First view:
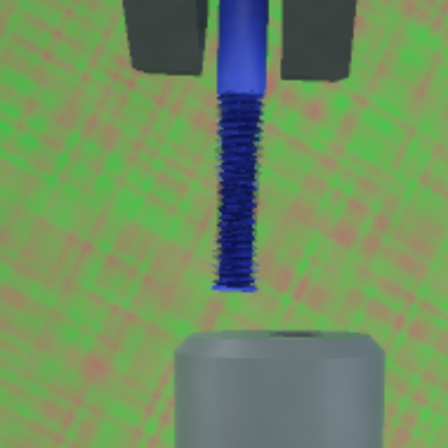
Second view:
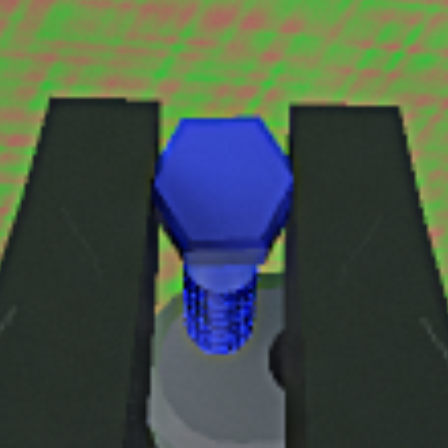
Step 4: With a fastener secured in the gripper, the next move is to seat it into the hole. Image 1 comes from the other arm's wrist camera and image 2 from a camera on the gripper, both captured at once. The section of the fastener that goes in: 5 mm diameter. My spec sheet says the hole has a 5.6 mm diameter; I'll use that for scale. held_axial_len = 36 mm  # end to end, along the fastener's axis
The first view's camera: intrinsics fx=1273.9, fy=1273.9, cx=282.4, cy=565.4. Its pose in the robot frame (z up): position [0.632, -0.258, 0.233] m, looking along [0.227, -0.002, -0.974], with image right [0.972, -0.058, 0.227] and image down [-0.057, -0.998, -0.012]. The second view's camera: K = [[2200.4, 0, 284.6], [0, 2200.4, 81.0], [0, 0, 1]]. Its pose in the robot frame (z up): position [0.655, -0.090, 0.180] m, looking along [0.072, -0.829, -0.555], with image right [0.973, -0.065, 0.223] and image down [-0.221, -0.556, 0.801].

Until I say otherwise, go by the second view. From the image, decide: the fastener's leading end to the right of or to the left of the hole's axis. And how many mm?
Left, 6.3 mm

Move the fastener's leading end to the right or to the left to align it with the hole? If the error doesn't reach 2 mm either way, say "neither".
Right

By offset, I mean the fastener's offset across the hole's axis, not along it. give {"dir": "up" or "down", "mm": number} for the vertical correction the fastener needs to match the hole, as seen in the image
{"dir": "down", "mm": 1.9}

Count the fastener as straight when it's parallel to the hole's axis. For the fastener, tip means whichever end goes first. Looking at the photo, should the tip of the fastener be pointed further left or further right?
It should be pointed further right.

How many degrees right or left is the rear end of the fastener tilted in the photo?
2° right.
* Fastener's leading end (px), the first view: (234, 290)
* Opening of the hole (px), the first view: (295, 334)
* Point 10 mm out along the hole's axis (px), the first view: (296, 232)
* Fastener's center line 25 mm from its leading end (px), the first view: (243, 27)
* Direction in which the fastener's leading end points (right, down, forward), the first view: [-0.04, 0.96, 0.26]
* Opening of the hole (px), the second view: (306, 359)
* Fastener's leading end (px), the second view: (219, 321)
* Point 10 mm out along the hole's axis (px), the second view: (307, 329)
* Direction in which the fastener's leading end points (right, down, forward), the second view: [-0.03, 0.32, 0.95]
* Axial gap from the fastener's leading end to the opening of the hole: 4.3 mm
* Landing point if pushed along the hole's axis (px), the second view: (221, 334)
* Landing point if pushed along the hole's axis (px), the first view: (234, 332)
